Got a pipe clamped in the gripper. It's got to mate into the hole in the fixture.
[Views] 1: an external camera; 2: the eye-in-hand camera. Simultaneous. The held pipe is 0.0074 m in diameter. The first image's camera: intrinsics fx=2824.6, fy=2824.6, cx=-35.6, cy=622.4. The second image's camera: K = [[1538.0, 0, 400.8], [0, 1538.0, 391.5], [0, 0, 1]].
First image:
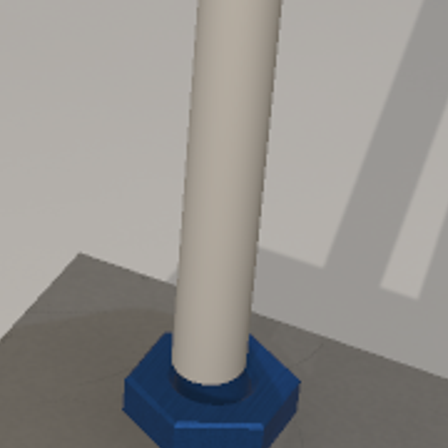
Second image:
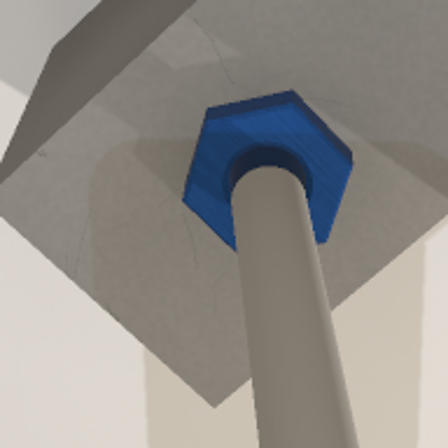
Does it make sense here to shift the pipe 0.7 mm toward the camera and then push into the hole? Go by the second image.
No. Swing the pipe's tail end 4.3 degrees left and 2.8 degrees toward the camera, pivoting on its tip. Then make that move, and guide it straight in.
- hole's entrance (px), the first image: (213, 376)
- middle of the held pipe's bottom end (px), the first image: (208, 359)
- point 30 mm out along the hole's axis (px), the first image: (240, 121)
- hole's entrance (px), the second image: (267, 184)
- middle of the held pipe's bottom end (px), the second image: (268, 200)
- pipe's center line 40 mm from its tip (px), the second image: (304, 416)
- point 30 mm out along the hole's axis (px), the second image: (265, 315)
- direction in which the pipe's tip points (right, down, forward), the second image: [-0.14, -0.52, 0.84]
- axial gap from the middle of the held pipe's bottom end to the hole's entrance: 2.5 mm
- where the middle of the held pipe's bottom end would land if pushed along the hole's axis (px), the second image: (268, 191)
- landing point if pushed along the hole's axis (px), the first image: (206, 378)
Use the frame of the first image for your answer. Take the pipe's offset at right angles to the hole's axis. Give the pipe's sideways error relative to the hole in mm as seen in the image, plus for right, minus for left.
-0.6 mm
